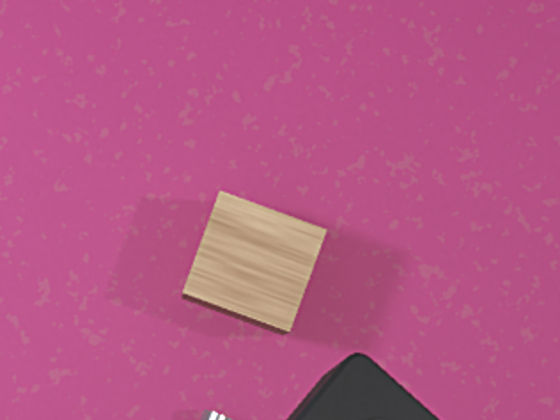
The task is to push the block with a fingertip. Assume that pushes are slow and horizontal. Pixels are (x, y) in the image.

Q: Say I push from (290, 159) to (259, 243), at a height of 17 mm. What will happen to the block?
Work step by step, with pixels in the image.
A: In the image, it goes mostly down.
The center of mass is at (252, 265).
The push's line passes through the center of mass.
Pushing down, through the center of mass, slides it with almost no turn.
Answer: It slides along with almost no turn.
